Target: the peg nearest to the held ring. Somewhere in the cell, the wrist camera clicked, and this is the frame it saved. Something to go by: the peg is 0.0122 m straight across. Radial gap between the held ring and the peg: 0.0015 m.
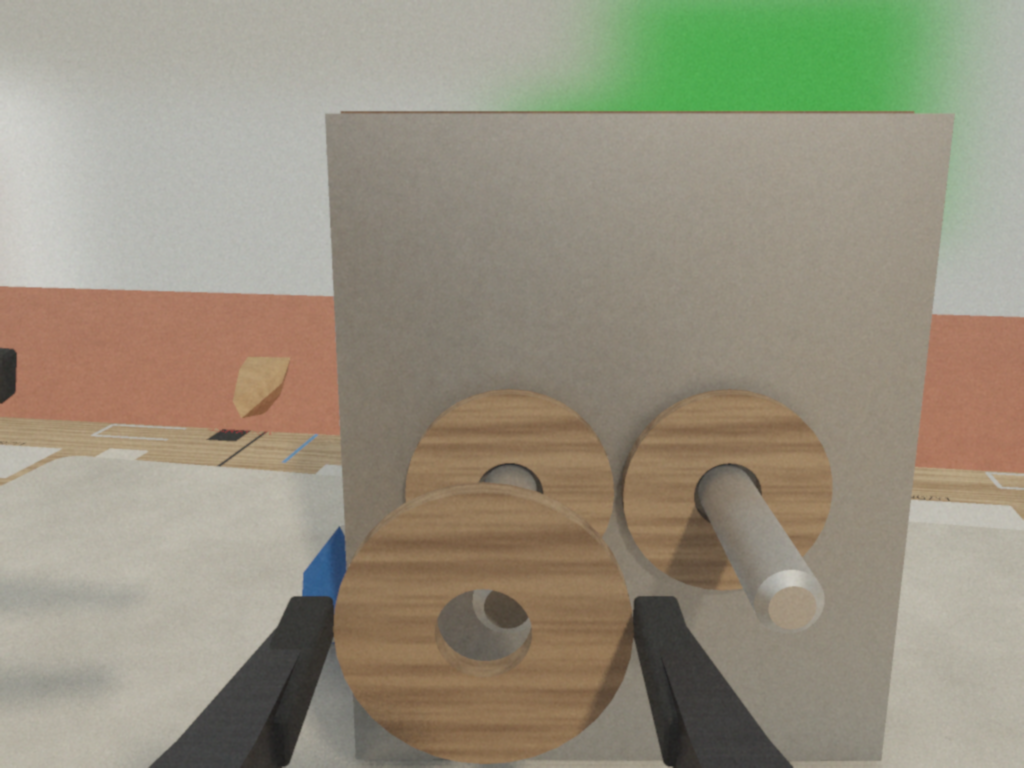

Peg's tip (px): (507, 607)
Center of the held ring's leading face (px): (484, 618)
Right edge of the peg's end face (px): (531, 608)
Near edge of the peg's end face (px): (508, 585)
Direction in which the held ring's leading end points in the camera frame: [0.01, -0.25, 0.97]
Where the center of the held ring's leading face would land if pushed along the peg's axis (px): (486, 589)
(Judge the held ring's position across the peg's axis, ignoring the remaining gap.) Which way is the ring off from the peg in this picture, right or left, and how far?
Left, 4 mm
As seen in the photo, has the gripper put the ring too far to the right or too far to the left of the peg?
It has put it too far to the left.
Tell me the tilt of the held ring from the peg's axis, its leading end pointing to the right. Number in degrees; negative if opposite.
0
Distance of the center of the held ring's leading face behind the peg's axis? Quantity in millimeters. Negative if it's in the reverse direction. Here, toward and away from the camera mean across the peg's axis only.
-3
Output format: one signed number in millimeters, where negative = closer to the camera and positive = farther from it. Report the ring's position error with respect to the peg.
-3
